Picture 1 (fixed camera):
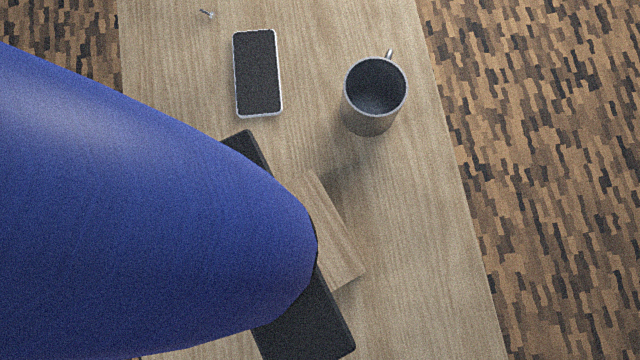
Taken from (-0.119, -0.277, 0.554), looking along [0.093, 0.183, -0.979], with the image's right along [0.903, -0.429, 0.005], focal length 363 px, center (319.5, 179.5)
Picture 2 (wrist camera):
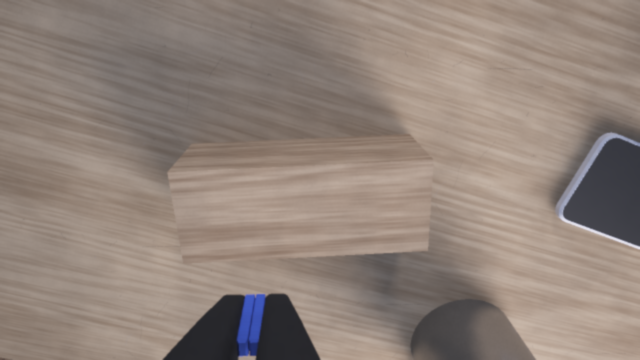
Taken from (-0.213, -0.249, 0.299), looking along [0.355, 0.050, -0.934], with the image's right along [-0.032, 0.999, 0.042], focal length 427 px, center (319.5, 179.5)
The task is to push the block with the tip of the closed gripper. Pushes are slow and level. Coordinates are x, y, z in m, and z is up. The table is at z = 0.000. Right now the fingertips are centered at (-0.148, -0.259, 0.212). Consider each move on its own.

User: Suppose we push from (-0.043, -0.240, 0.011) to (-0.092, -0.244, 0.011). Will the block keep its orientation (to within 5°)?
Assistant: Yes.

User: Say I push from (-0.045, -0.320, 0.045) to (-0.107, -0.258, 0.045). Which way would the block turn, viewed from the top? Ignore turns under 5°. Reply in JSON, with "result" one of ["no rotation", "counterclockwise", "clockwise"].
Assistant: {"result": "clockwise"}

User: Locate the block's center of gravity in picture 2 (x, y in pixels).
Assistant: (303, 194)

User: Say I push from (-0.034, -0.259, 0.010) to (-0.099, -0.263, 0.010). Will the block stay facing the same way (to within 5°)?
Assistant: No.

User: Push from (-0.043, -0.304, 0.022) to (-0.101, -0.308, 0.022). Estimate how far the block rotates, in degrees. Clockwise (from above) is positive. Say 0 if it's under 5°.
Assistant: 25

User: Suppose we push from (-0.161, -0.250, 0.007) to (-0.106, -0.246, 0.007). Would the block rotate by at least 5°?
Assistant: No.

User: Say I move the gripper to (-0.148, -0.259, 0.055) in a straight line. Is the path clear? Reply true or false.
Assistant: true

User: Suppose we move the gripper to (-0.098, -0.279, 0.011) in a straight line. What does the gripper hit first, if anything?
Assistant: The block

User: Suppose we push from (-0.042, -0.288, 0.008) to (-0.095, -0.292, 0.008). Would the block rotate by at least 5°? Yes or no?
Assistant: Yes

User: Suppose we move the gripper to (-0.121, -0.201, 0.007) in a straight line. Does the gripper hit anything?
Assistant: Yes.

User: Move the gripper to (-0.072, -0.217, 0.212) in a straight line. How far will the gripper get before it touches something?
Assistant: All the way

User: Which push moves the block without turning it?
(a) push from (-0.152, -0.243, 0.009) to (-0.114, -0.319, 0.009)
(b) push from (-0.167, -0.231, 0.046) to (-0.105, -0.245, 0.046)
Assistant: (b)

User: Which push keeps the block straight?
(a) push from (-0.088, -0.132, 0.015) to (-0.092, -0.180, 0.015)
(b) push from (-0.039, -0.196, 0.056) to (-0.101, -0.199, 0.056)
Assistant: (a)
